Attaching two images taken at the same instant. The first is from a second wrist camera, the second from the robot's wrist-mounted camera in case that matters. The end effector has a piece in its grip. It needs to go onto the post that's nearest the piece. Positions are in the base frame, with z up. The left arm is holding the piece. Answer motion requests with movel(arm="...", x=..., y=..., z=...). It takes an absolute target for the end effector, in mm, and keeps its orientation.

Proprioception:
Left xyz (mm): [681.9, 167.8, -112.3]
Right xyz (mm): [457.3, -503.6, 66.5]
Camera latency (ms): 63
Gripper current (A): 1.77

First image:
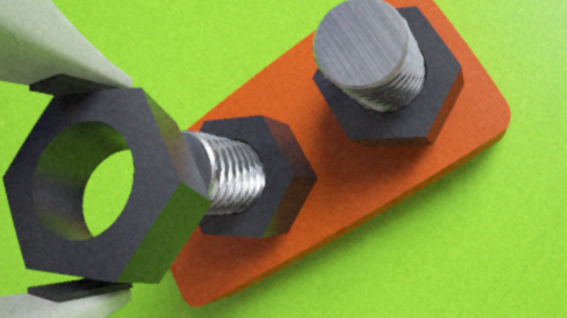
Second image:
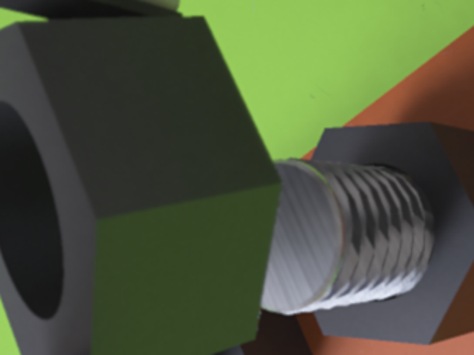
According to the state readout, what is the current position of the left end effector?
[681.9, 167.8, -112.3]
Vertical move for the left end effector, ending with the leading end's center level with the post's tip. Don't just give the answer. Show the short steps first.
Now at [681.9, 167.8, -112.3]
Move by [0.0, 0.0, -15.7]
x: 681.9 + 0.0 = 681.9
y: 167.8 + 0.0 = 167.8
z: -112.3 - 15.7 = -128.0
Final answer: movel(arm="left", x=681.9, y=167.8, z=-128.0)
